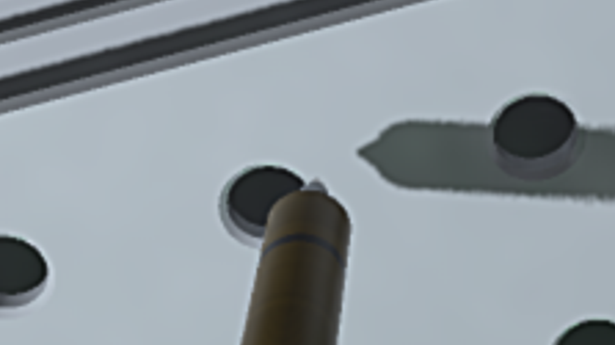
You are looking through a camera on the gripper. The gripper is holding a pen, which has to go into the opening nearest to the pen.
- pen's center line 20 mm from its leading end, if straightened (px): (319, 275)
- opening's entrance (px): (269, 207)
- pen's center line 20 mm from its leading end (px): (303, 262)
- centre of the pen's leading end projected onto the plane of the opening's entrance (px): (316, 145)
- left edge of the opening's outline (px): (226, 207)

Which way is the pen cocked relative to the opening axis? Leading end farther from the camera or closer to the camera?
farther

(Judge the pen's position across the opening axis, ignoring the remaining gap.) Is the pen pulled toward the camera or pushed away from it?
pulled
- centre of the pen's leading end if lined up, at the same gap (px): (268, 244)
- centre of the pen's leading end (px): (317, 181)
